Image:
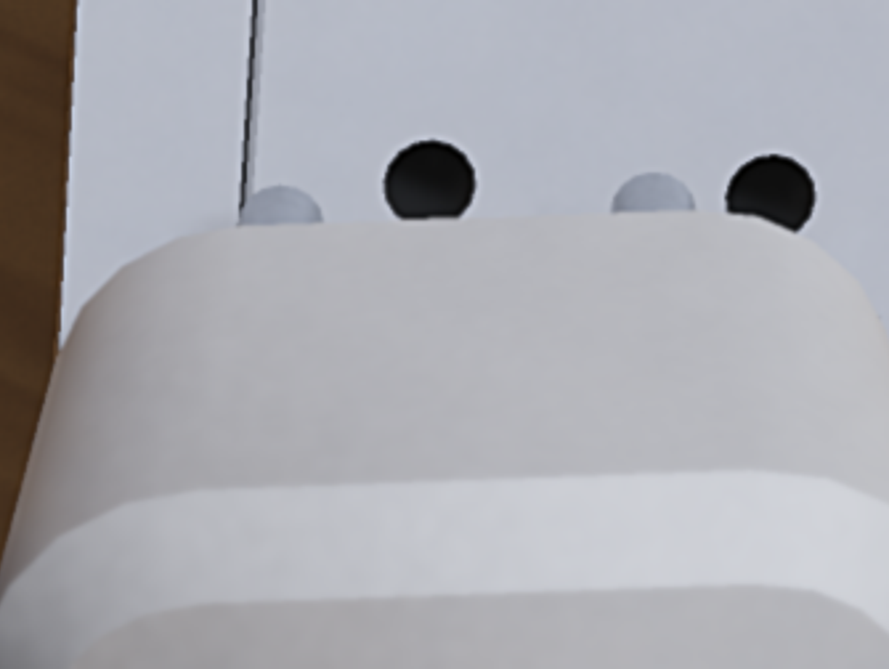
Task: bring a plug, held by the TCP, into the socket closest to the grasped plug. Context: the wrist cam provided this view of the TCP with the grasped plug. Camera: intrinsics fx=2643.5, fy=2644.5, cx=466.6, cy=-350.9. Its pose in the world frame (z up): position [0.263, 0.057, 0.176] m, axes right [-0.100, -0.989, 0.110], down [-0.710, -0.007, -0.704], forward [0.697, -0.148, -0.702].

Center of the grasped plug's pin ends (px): [467, 213]
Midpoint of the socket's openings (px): [601, 191]
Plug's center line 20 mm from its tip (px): [474, 419]
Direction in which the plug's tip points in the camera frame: [-0.02, -0.25, 0.97]
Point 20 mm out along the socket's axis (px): [657, 345]
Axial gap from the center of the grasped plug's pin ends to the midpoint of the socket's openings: 9.3 mm
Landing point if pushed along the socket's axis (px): [452, 149]
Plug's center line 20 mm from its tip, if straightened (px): [505, 384]
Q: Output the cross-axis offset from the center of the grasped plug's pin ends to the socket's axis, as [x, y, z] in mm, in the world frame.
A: [-1.8, -8.3, -1.6]
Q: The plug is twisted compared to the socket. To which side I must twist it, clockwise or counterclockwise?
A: Clockwise
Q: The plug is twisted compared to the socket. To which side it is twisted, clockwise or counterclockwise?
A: Counterclockwise
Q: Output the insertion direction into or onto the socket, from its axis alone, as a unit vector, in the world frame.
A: [0.81, -0.06, -0.58]
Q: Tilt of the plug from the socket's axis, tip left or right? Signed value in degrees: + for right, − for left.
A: 5.1
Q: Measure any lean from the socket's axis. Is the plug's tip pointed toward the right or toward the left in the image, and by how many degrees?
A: Toward the right, 5.1°
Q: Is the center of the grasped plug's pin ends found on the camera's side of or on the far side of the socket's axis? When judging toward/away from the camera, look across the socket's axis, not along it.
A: Camera's side
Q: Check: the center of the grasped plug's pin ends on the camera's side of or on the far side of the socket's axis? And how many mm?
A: 4.8 mm to the camera's side
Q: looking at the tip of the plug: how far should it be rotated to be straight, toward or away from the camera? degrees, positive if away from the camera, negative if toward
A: +3.4°
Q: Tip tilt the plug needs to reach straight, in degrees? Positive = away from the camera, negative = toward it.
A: +3.4°
